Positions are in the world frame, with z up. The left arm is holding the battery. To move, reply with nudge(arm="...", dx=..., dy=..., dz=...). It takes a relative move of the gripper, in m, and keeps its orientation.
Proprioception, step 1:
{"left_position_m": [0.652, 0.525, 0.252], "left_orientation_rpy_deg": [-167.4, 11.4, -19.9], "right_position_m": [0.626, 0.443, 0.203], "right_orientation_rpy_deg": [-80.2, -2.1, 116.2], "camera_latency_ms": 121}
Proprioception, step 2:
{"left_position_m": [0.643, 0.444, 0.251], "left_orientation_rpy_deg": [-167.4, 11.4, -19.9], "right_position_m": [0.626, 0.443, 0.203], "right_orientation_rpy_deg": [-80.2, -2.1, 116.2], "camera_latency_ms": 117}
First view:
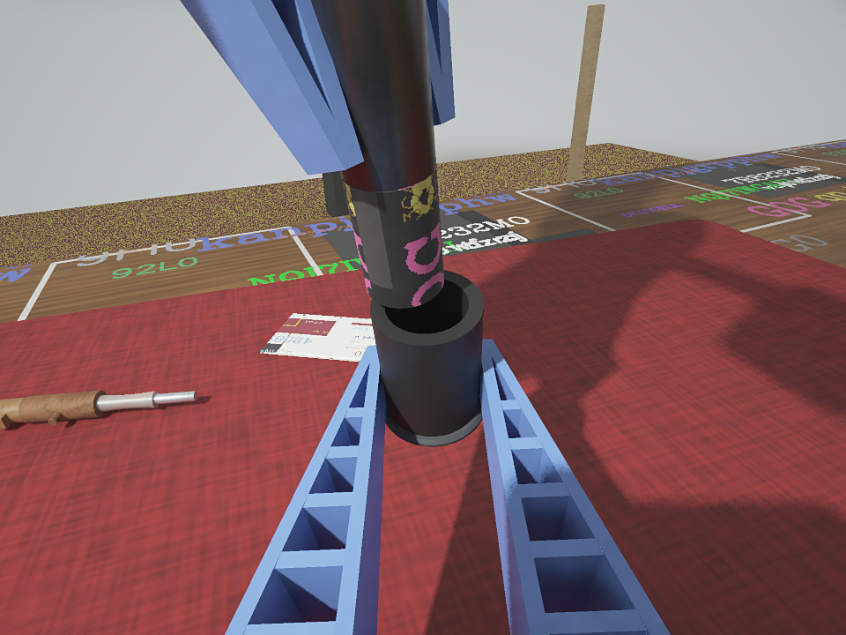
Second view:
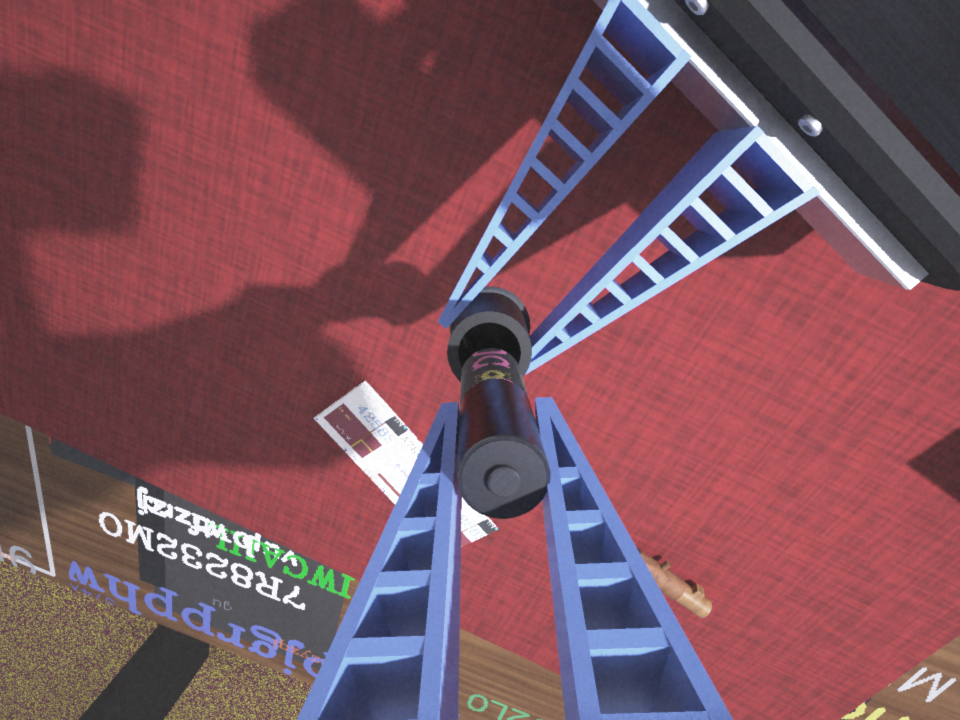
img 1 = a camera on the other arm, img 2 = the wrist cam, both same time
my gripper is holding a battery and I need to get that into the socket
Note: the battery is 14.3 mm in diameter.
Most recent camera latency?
117 ms

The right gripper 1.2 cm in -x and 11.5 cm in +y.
nudge(arm="right", dx=-0.012, dy=0.115, dz=0.000)
